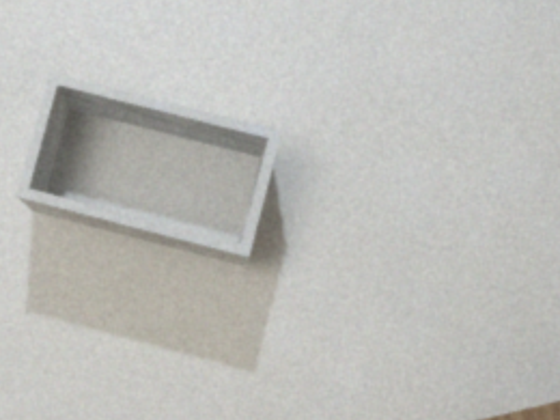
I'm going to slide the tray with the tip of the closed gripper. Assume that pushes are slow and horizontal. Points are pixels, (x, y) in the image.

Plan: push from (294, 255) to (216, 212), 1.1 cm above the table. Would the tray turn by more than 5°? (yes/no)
no
